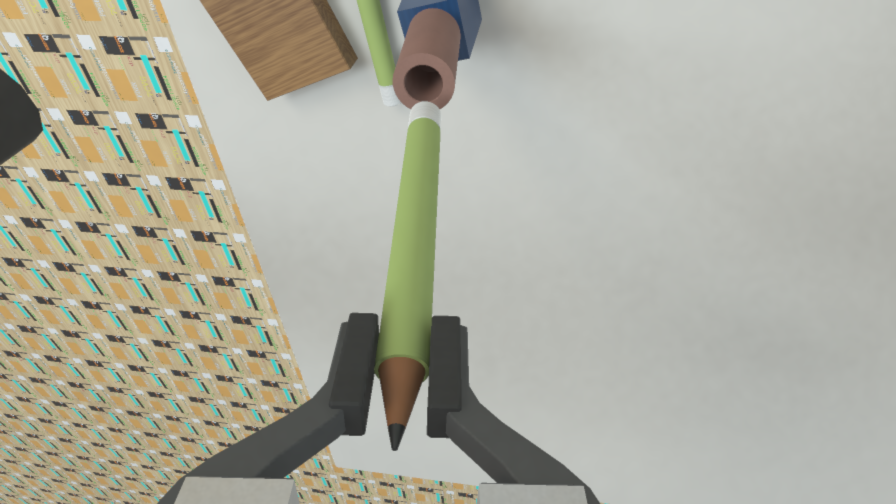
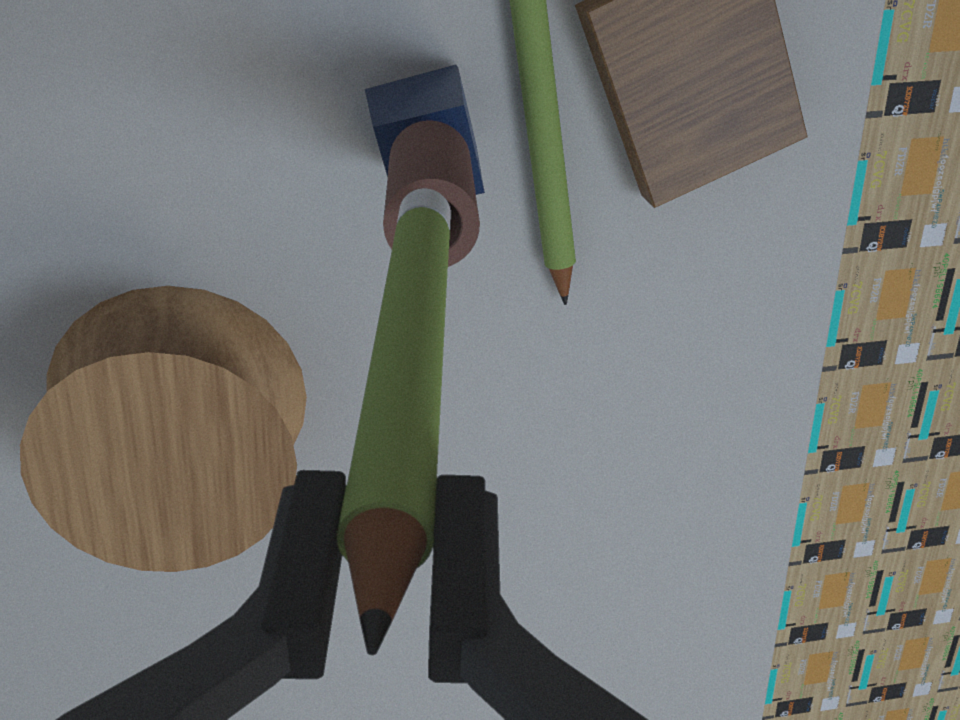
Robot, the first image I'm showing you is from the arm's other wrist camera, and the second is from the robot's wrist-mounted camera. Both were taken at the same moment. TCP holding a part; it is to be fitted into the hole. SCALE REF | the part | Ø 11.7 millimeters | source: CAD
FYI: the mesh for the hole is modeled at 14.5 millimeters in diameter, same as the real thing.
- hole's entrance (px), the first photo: x=423, y=84
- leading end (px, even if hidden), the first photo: x=425, y=114
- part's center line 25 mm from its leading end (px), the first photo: x=422, y=150
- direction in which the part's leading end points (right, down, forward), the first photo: [0.00, -0.66, 0.75]
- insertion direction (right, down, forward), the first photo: [0.04, -0.65, 0.76]
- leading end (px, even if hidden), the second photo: x=425, y=211
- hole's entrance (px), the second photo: x=431, y=225
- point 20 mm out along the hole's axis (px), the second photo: x=432, y=258
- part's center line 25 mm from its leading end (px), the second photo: x=420, y=253
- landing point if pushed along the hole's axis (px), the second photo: x=425, y=196
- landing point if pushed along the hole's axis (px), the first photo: x=428, y=102
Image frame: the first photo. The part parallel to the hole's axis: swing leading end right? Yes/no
yes
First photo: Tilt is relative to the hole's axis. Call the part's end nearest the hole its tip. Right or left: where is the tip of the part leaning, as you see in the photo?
left
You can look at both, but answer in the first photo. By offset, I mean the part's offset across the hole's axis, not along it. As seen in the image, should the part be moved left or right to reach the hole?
Left
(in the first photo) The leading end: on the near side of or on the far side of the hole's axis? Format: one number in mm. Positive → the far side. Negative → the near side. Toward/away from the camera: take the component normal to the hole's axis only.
6.9
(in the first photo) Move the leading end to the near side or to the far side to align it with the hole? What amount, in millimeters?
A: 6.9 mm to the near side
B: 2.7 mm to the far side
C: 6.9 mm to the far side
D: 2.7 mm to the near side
A
